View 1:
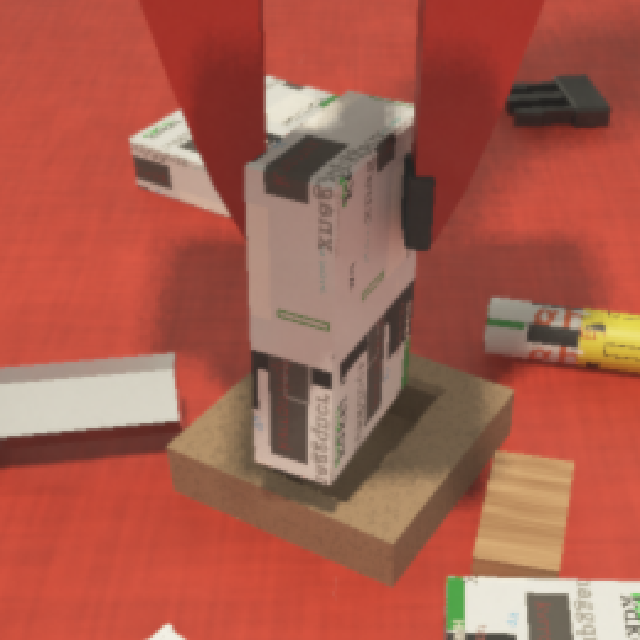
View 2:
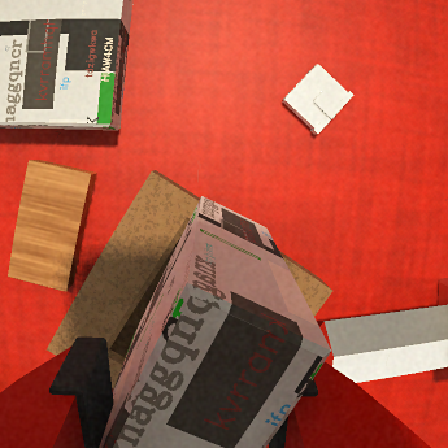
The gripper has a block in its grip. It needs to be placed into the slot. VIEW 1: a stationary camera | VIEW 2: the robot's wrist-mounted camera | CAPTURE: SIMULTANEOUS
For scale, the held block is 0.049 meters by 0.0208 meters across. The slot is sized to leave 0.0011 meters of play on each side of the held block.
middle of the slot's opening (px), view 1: (359, 427)
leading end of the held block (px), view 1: (334, 422)
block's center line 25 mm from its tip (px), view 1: (336, 343)
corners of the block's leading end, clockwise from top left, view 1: (340, 368), (401, 386), (328, 484), (260, 463)
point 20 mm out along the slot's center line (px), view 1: (358, 371)
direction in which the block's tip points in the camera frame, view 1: [-0.08, 0.78, 0.62]
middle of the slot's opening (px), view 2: (176, 309)
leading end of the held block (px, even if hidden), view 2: (196, 283)
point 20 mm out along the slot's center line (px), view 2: (174, 330)
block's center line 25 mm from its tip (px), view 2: (193, 315)
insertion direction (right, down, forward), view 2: [-0.03, -0.29, 0.96]
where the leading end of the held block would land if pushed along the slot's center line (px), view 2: (196, 273)
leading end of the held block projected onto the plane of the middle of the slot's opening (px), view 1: (336, 456)
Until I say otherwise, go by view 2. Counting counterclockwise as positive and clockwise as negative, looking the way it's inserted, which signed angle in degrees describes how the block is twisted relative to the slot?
7°
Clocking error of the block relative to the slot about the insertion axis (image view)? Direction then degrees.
CCW 7 deg
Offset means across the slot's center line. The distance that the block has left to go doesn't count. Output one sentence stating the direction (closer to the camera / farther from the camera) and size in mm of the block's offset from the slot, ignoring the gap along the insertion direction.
The block is 12 mm closer to the camera.
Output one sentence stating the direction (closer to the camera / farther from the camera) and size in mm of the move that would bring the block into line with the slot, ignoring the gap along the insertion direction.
Move it 12 mm farther from the camera.
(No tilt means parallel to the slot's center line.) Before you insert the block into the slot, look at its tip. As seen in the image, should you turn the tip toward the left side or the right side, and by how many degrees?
The left side, 3 degrees
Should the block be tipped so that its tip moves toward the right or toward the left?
Its tip should move toward the left.
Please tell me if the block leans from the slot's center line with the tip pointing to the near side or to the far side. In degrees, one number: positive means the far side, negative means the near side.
-3
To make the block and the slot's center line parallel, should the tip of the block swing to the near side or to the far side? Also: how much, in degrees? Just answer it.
far side, 3°
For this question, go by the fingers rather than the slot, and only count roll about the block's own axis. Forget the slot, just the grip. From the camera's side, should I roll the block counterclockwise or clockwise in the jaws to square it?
counterclockwise
